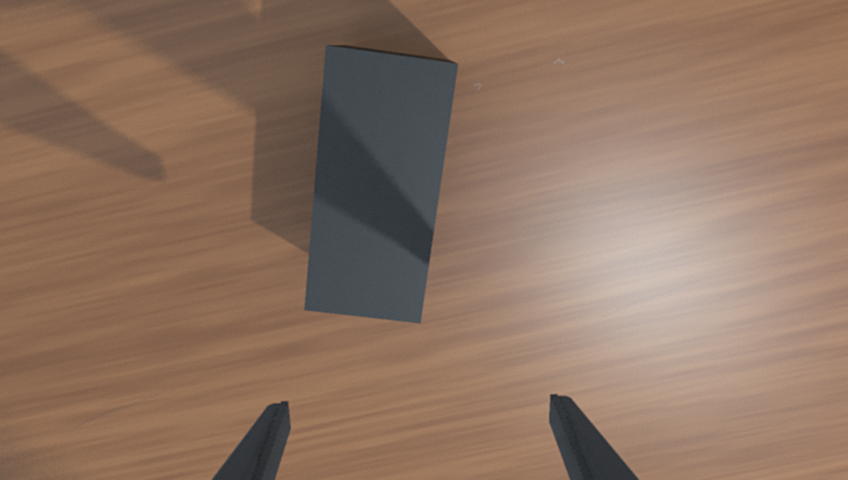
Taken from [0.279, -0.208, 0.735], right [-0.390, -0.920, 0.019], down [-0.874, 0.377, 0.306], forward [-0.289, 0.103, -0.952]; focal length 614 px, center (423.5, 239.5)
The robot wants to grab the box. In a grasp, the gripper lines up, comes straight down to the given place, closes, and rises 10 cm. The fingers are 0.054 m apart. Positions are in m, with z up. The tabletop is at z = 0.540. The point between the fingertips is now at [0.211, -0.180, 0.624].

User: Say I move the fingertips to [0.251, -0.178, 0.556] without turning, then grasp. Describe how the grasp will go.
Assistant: It's held firmly, and lifts cleanly.

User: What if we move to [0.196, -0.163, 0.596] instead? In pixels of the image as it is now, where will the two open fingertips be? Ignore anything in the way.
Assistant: [277, 420] and [483, 415]

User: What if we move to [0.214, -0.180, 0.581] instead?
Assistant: [314, 314] and [512, 310]
